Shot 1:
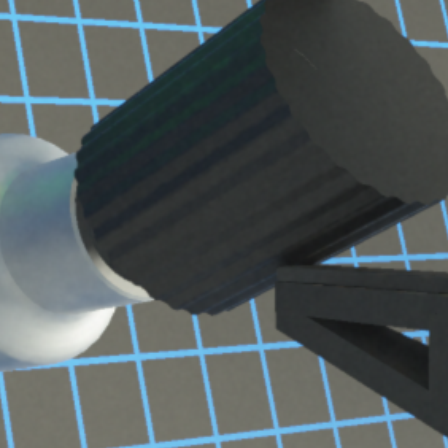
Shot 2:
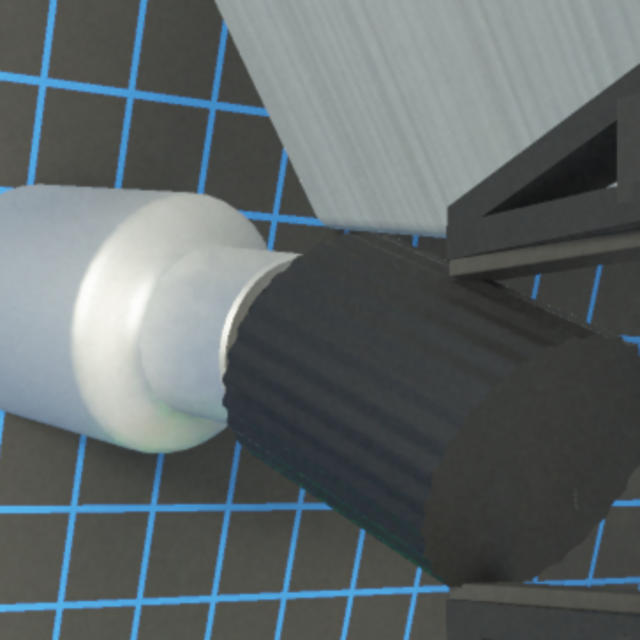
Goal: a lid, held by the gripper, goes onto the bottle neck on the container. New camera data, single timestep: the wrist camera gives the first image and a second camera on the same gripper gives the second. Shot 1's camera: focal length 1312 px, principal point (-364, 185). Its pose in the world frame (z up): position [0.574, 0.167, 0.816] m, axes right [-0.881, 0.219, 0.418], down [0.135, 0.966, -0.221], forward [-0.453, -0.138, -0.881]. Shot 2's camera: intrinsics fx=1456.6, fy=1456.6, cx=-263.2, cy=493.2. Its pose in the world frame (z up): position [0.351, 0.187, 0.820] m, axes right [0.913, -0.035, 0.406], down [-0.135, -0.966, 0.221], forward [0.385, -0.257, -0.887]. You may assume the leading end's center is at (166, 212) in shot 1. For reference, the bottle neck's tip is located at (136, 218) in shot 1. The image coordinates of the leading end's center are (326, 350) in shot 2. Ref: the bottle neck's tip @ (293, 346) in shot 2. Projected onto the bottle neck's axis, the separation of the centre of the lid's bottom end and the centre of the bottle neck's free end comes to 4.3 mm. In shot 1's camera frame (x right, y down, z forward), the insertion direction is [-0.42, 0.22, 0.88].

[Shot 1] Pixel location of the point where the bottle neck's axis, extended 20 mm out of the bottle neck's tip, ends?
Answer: (290, 178)

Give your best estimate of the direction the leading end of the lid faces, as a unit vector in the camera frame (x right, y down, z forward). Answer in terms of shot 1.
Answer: [-0.39, 0.46, 0.80]

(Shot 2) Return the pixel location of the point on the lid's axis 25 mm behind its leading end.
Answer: (532, 465)

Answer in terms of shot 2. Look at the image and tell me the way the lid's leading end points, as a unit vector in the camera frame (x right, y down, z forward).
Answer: [-0.36, -0.46, 0.81]

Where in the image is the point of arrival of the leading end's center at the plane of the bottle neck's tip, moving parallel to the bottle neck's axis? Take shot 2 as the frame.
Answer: (293, 345)

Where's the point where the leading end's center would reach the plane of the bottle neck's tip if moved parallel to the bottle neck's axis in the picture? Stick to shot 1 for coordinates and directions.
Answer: (136, 219)

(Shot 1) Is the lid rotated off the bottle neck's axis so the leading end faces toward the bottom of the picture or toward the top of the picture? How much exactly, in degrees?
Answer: Down, 14 deg

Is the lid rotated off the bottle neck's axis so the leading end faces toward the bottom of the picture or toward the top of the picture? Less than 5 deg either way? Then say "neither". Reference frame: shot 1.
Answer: Down

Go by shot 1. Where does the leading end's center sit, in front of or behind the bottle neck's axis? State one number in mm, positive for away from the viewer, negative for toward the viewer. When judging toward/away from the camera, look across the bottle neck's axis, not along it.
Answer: 0.0

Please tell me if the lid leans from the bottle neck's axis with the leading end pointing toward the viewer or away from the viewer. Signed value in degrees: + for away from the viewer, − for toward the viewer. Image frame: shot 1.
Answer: -3
